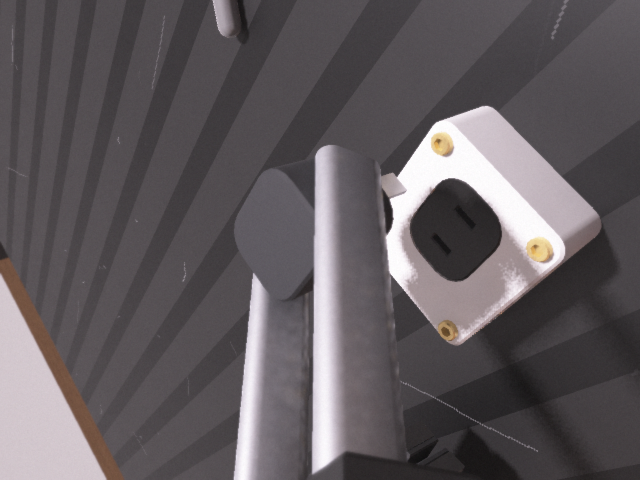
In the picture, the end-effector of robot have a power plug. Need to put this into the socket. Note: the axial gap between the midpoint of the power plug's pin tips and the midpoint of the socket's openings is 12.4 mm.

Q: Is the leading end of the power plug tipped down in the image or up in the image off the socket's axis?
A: Down
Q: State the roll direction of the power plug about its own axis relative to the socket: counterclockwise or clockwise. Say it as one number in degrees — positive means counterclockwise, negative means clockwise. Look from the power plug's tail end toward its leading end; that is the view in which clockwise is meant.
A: -2
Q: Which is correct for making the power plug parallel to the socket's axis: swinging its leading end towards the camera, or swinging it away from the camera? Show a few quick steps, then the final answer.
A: If it were straight, the power plug would be seen about 45° from end-on
It's seen about 40° from end-on
Its tail end leans 45 - 40 = 5° towards the camera, so its leading end points away from the camera
Answer: Towards
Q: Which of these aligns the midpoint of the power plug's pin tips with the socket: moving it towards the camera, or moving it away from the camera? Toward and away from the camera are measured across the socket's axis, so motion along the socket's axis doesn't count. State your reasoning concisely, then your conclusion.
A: Leading end at (387, 197), socket at (452, 231)
Gap along the axis ≈ 12.4 mm
Pushed straight in, it lands at (415, 185)
Its miss has a component of 12.3 px away from the camera
Scale that way ≈ 2.7 px/mm
Offset = 12.3 / 2.7 = 4.6 mm
Answer: Towards
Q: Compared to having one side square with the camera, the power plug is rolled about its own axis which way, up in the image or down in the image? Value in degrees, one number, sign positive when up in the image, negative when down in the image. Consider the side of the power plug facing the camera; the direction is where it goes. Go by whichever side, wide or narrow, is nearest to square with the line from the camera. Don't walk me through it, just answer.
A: +24
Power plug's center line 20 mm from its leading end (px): (337, 215)
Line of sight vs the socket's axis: 41 degrees
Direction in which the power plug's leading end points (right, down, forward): [0.69, -0.27, 0.67]
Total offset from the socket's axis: 16.9 mm
